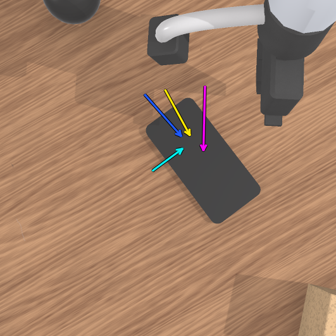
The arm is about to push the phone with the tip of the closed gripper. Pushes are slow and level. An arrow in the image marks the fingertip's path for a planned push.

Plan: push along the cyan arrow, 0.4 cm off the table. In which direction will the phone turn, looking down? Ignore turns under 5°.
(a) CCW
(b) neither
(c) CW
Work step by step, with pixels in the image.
The push goes from (152, 170) to (182, 148).
In the image, it goes mostly right.
The center of mass is at (202, 160).
The push's line passes above the center of mass.
Pushing right, above the center of mass, turns it clockwise.
Answer: c
